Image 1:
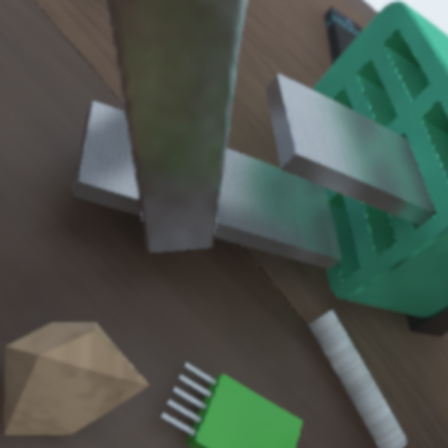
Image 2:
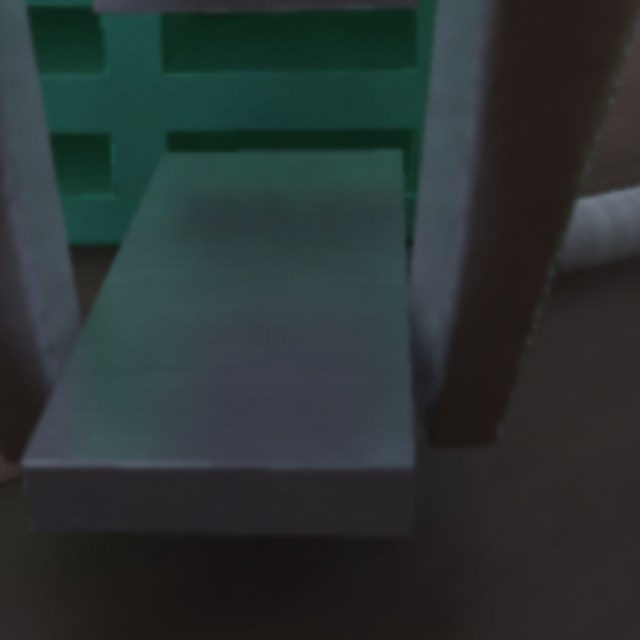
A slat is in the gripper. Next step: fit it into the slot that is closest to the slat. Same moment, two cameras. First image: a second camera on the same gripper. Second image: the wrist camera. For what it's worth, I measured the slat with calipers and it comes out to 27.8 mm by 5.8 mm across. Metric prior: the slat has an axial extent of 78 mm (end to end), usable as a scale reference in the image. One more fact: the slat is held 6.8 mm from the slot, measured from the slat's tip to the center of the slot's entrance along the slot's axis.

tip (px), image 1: (327, 225)
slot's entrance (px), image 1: (342, 233)
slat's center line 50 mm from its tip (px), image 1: (183, 177)
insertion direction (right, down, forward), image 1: [0.90, 0.28, 0.34]
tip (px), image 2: (282, 175)
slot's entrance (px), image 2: (290, 163)
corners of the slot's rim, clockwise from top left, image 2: (167, 132), (415, 129), (413, 193), (170, 195)
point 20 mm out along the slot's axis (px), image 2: (280, 215)
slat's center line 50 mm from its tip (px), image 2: (248, 343)
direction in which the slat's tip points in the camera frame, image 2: [0.09, -0.45, 0.89]
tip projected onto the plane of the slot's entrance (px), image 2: (286, 158)
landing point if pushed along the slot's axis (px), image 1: (343, 231)
